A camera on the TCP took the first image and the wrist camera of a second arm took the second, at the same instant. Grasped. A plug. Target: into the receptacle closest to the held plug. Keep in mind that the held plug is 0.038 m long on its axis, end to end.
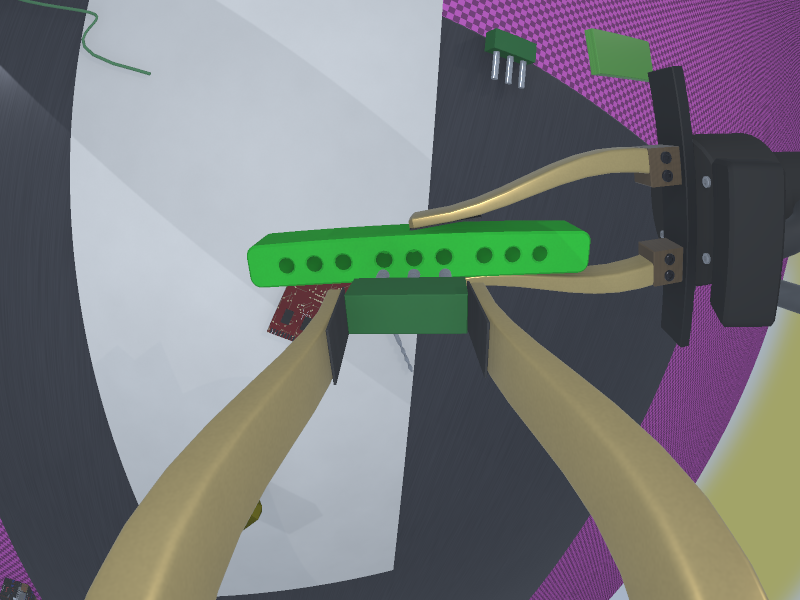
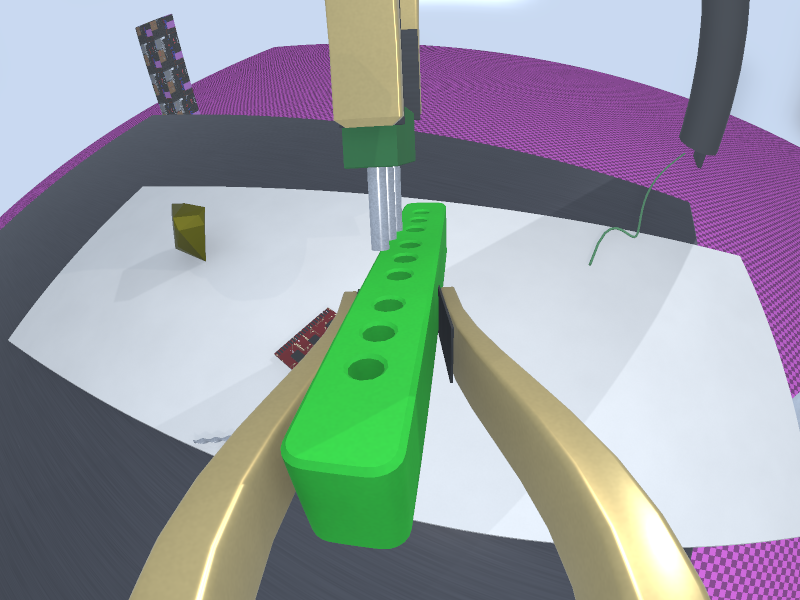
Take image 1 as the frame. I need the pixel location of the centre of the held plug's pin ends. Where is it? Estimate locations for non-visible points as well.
[414, 274]

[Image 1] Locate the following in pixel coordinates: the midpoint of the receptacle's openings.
[414, 259]

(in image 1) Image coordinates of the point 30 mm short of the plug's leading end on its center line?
[408, 305]

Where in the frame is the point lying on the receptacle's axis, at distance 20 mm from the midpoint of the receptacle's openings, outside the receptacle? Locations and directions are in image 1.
[416, 275]

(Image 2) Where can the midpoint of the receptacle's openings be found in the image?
[404, 257]

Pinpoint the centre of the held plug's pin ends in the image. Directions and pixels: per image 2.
[388, 238]

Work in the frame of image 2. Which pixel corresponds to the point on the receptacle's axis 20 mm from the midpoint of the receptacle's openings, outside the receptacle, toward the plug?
[400, 190]

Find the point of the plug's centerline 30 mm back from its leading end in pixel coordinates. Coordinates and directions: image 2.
[383, 134]

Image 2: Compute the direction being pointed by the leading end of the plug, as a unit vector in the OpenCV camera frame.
[0.04, 0.93, 0.37]

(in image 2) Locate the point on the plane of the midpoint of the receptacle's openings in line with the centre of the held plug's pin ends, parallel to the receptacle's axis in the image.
[389, 257]

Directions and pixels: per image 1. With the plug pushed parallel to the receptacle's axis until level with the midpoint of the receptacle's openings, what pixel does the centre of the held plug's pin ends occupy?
[413, 269]

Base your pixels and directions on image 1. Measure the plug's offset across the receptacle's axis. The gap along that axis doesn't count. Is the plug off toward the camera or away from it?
away

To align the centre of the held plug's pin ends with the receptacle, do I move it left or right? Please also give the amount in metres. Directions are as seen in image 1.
right, 0.0008 m

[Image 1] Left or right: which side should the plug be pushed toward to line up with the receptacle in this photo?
right

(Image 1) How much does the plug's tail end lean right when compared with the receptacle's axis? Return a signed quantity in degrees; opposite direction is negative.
-6

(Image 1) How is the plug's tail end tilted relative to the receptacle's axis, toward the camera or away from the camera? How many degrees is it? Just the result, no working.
toward, 1 degree

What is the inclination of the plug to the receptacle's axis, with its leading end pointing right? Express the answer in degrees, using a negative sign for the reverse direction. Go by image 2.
-1

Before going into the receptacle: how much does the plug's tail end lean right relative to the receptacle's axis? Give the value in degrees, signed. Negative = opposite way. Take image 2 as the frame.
1
